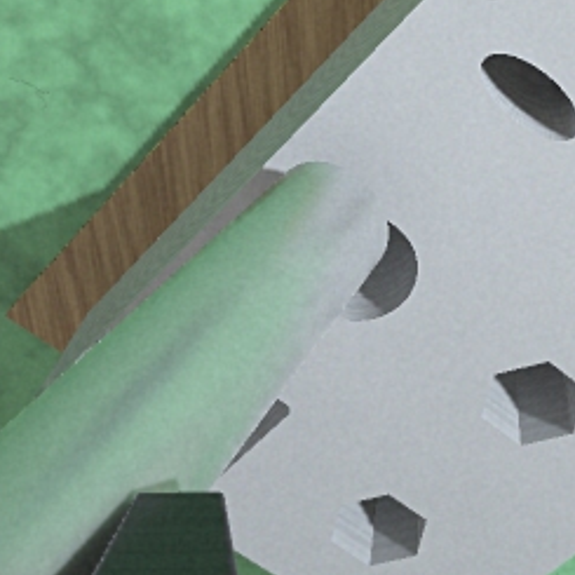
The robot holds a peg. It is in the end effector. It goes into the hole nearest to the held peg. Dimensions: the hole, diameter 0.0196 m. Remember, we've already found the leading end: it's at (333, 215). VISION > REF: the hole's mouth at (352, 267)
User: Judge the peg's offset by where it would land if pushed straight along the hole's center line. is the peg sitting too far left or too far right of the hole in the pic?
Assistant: too far left
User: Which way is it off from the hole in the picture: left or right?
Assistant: Left
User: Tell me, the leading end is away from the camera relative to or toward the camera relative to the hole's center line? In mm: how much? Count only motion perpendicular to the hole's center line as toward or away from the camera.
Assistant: toward, 12 mm
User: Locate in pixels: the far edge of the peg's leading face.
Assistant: (324, 258)
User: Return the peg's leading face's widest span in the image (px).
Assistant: 111 px
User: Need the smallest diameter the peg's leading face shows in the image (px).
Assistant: 85 px
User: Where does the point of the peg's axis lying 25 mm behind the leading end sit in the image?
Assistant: (228, 330)
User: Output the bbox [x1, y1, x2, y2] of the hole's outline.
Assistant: [286, 211, 417, 320]
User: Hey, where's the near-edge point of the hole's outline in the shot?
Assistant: (365, 212)
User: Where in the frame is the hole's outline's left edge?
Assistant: (287, 254)
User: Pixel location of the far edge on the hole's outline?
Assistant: (340, 319)
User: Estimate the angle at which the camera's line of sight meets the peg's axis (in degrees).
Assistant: 42 degrees
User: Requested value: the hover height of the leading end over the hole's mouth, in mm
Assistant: 6 mm
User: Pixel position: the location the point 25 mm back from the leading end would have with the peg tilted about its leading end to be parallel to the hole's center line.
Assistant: (300, 342)
